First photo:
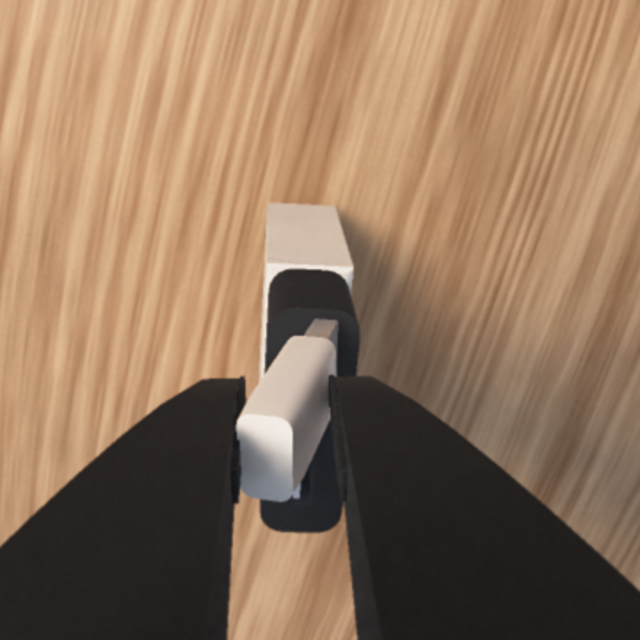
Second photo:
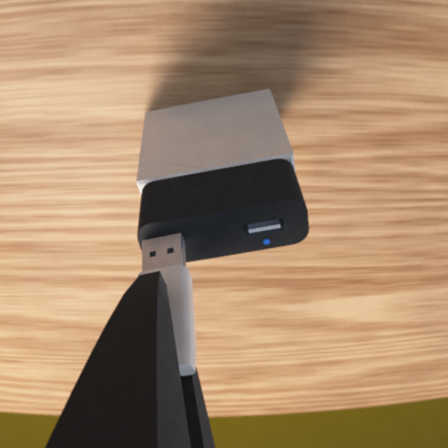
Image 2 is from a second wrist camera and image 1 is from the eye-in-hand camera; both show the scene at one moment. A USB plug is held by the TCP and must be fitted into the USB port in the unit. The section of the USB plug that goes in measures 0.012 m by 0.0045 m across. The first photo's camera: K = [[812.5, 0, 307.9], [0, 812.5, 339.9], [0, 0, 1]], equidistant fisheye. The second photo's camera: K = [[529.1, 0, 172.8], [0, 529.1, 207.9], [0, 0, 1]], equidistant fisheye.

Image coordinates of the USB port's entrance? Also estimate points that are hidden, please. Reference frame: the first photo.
(302, 481)
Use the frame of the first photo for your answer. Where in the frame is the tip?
(325, 349)
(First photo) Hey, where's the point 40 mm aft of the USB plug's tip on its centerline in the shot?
(267, 454)
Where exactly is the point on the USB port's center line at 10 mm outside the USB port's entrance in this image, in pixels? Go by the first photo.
(304, 509)
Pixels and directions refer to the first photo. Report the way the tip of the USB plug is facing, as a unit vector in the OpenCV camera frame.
[0.23, -0.36, 0.90]
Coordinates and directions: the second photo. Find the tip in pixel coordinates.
(163, 240)
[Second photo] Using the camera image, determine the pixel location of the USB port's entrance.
(264, 228)
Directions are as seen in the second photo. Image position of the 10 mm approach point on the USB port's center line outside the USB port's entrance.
(269, 250)
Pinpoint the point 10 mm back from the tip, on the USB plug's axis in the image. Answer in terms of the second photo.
(164, 269)
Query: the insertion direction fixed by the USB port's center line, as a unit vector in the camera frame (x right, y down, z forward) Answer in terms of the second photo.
[0.01, -0.59, 0.81]
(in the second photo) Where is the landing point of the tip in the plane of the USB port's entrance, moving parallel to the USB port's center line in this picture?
(163, 238)
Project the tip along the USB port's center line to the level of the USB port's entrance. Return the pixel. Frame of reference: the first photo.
(325, 347)
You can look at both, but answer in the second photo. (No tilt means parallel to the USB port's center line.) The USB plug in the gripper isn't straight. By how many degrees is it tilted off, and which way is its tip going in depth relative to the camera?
16°, tip toward the camera
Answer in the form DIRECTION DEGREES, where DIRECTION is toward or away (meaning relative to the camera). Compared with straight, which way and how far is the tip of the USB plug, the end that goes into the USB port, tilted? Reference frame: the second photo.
toward 16
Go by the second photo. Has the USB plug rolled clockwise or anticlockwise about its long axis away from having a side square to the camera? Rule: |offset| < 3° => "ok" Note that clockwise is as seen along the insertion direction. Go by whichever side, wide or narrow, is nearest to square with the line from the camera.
Anticlockwise
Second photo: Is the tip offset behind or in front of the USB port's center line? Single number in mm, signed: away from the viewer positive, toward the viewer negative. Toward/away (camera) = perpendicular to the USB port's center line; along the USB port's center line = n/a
+0.8
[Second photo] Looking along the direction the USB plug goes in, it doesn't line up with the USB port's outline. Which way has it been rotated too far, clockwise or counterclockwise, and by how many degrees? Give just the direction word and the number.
counterclockwise 4
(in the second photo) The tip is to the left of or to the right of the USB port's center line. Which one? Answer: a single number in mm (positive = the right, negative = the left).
-30.1
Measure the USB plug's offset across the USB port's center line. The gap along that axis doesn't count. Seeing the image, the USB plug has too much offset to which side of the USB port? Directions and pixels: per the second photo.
The left
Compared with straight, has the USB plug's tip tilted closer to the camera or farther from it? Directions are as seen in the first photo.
Farther from the camera.
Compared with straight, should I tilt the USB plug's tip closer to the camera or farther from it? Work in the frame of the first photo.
Closer to the camera.
